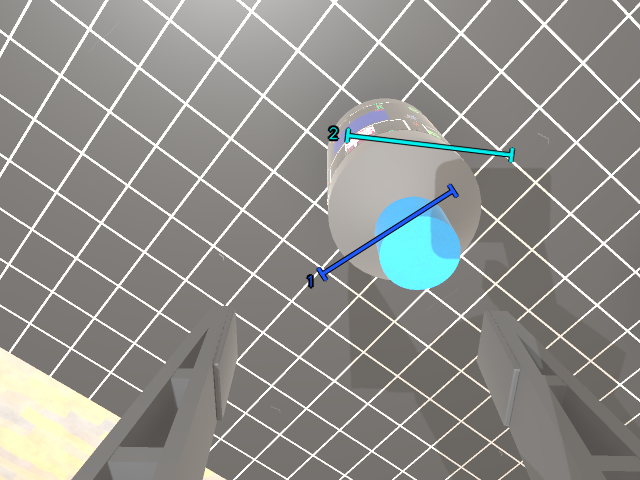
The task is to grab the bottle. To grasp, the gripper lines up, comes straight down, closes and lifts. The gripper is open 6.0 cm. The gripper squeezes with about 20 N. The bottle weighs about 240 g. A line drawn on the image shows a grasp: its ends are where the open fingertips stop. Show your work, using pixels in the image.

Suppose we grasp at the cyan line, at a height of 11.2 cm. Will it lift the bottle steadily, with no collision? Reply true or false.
Open fingertips: (347, 135) and (511, 155)
Way in: clear.
Between the pads: nothing. They close 1.0 cm to the side of it.
Answer: false
